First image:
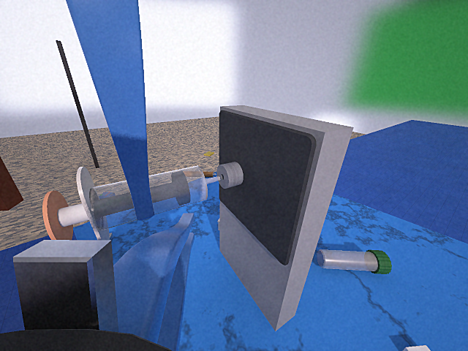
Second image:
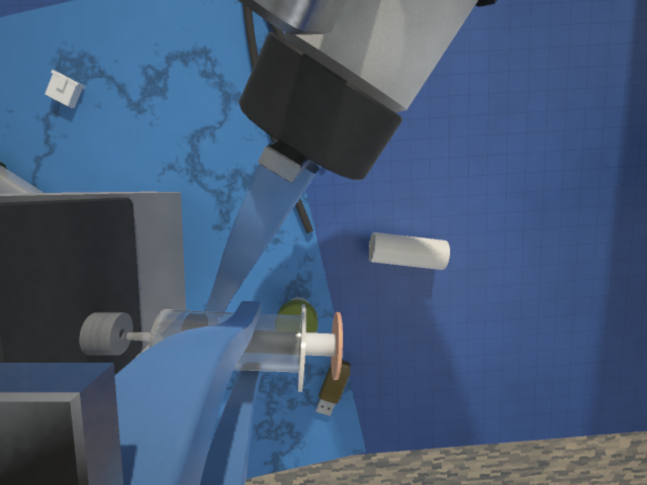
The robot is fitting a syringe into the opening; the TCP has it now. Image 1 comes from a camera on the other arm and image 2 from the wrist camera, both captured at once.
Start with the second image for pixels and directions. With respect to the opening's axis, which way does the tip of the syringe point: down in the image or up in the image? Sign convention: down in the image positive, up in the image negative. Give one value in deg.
-2
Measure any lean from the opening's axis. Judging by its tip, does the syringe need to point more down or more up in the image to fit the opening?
down
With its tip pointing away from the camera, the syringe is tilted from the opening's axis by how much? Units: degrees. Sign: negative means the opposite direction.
-3
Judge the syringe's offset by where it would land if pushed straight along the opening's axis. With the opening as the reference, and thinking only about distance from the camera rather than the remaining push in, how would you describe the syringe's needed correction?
Closer to the camera
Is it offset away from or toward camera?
Away
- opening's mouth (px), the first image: (222,176)
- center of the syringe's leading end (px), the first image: (219,178)
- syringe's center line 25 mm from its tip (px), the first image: (183,187)
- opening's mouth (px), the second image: (122,333)
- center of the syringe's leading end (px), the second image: (127,336)
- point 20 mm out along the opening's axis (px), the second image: (171,333)
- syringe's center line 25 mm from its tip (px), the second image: (189,338)
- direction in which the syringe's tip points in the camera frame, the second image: [-1.00, -0.07, -0.07]
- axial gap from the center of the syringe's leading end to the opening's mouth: 1.4 mm
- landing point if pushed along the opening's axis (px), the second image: (124,336)
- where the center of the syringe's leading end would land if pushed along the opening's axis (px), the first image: (221,177)
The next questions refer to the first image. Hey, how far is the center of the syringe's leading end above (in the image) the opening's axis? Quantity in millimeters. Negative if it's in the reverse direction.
-0.5
